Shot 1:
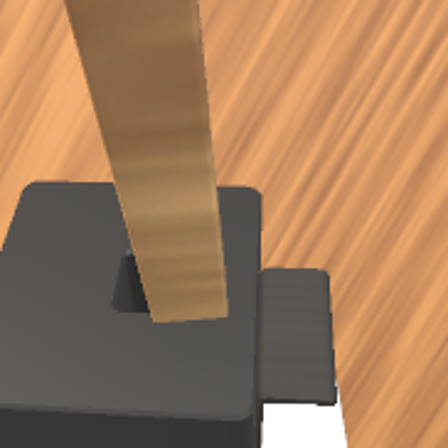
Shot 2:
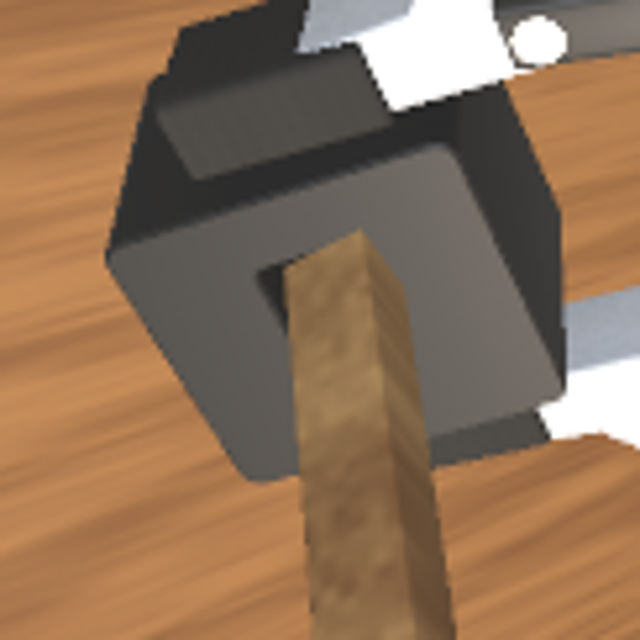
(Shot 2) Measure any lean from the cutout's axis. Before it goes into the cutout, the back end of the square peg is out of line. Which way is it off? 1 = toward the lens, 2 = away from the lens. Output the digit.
1

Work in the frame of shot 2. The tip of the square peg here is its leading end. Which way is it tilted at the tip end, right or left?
left

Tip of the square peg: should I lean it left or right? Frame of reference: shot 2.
Right.

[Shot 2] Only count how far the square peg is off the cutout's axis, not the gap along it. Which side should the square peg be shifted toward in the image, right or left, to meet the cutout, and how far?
Left, 2.0 mm

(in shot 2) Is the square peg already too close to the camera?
Yes

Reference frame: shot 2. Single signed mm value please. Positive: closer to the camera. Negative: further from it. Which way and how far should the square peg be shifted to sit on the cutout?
-6.0

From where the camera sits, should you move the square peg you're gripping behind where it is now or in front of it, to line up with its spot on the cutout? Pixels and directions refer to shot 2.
Behind

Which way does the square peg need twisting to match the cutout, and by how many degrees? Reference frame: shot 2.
Clockwise, 6°

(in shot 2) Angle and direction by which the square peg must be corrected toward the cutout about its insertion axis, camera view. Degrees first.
6° clockwise
